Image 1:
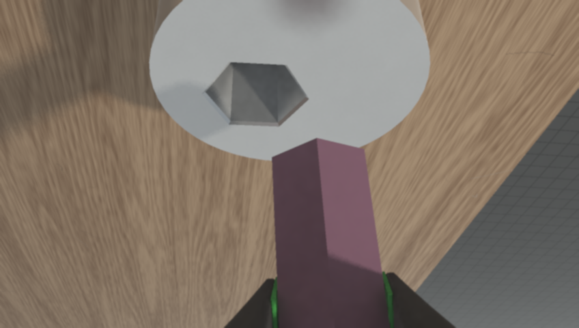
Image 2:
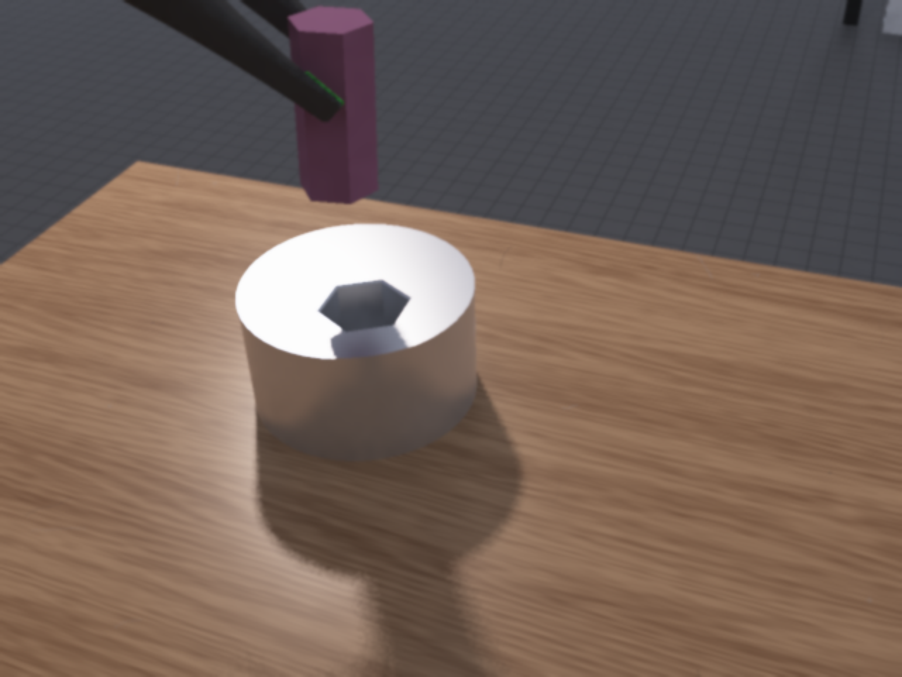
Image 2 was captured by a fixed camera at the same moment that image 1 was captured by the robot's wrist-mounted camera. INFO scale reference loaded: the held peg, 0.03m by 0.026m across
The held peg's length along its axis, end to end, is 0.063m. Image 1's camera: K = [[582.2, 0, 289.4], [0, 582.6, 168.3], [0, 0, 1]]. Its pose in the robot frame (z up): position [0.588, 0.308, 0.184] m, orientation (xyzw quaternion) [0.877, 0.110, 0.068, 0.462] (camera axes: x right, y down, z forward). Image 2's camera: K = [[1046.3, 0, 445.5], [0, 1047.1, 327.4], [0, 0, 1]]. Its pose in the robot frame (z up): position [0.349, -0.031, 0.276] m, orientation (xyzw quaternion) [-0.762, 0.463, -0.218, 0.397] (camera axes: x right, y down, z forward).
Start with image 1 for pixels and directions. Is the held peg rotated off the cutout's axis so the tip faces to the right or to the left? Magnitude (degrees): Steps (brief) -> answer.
Tip at (318, 167)
30 mm back along its center line: (327, 263)
If it were straight, that would be at (324, 261)
The difference has a component of 4.0 px to the right
At about 3.81 px/mm, that's 4.0 / 3.81 = 1.0 mm
Its rear end leans asin(1.0 / 30) = 2° that way, so its tip points to the left
Final answer: Left, 2 deg

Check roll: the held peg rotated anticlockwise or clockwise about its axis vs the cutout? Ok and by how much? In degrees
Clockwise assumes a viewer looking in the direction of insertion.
Clockwise, 20 deg

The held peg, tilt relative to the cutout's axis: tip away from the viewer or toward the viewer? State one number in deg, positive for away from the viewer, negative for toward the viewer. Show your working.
Tip at (318, 167)
30 mm back along its center line: (327, 263)
If it were straight, that would be at (324, 261)
The difference has a component of 2.0 px away from the viewer
At about 1.65 px/mm, that's 2.0 / 1.65 = 1.2 mm
Its rear end leans asin(1.2 / 30) = 2° that way, so its tip points toward the viewer
Final answer: -2

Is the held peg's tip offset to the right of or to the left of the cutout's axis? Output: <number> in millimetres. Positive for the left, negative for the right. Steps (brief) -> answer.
Tip at (318, 167), cutout at (255, 96)
Gap along the axis ≈ 38.6 mm
Pushed straight in, it lands at (313, 70)
Its miss has a component of 57.9 px to the right
Scale that way ≈ 2.97 px/mm
Offset = 57.9 / 2.97 = 19.5 mm
Final answer: -19.5

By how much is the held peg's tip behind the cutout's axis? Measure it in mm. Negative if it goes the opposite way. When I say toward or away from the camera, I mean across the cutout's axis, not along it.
-12.6

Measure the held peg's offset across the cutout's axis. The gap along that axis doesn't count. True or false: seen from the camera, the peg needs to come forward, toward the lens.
False

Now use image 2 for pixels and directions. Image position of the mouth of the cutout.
(364, 304)

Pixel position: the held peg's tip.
(339, 186)

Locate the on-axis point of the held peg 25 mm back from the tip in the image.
(335, 124)

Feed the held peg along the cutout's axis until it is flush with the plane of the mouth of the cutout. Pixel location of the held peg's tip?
(348, 273)
